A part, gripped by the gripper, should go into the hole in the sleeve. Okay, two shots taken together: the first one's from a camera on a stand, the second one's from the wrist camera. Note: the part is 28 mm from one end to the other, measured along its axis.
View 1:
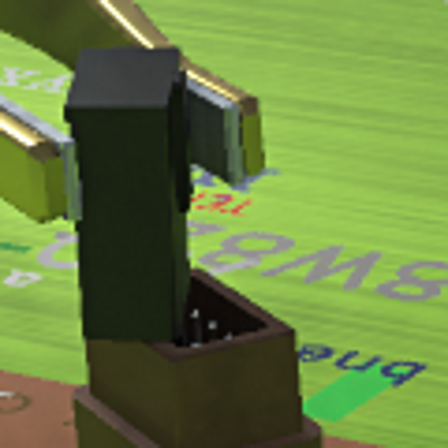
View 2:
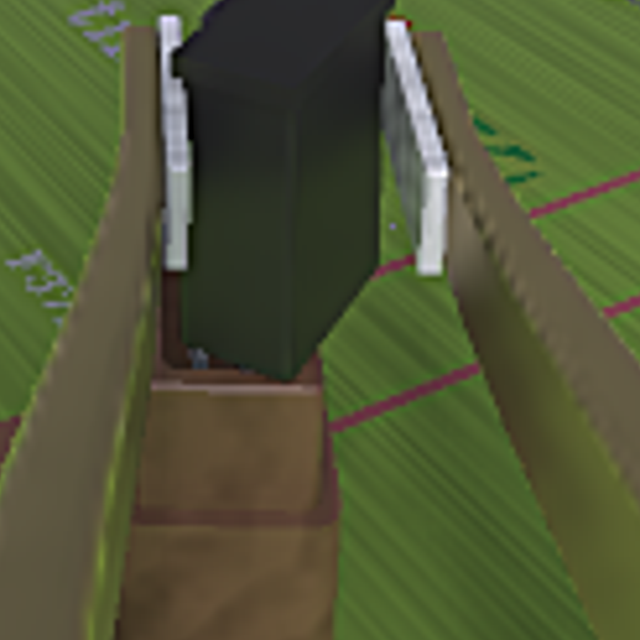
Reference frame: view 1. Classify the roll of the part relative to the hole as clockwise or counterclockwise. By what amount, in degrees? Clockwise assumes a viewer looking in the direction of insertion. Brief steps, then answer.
Across its lower end, its midline runs from (89, 309) to (185, 309)
Matched to the hole, that would run from (94, 318) to (180, 300)
So it's rolled about 30° clockwise
So: clockwise, 30 degrees
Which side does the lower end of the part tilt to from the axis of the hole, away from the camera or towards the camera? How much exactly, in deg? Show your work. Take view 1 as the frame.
Lower end at (137, 309)
20 mm back along its center line: (127, 143)
If it were straight, that would be at (122, 143)
The difference has a component of 0.2 px towards the camera
At about 2.84 px/mm, that's 0.2 / 2.84 = 0.1 mm
Its tail end leans asin(0.1 / 20) = 0° that way
So: 0 degrees
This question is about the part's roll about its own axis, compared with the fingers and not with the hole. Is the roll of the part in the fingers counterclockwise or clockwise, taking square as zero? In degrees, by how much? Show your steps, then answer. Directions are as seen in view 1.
Across its lower end, its midline runs from (89, 309) to (185, 309)
Square in the fingers, that would run from (94, 318) to (180, 300)
So it's rolled about 30° clockwise
So: clockwise, 30 degrees
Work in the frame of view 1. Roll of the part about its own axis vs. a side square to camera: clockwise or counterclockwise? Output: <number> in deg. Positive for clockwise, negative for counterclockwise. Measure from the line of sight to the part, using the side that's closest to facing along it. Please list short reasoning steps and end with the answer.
Across its lower end, its midline runs from (89, 309) to (185, 309)
Square to the camera, that would run from (89, 311) to (185, 307)
So it's rolled about 6° clockwise
So: 6
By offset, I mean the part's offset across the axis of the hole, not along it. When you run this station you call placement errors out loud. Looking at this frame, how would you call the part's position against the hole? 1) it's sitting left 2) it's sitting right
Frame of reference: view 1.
1
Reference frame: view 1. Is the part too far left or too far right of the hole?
left
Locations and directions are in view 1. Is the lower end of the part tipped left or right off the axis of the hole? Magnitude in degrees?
left, 2 degrees
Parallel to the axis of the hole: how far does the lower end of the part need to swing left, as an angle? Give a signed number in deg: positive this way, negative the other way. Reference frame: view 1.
-2
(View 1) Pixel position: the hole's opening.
(185, 310)
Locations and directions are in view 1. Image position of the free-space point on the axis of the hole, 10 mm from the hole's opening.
(178, 228)
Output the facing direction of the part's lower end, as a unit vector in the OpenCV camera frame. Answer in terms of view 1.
[0.09, 0.97, 0.21]
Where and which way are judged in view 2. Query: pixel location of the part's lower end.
(282, 304)
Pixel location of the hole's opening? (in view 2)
(223, 295)
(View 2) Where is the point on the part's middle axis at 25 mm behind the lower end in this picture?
(286, 49)
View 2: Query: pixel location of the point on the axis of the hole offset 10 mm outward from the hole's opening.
(227, 197)
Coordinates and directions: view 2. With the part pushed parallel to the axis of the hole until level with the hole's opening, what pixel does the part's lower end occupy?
(282, 310)
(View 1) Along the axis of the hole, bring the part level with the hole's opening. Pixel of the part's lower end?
(137, 314)
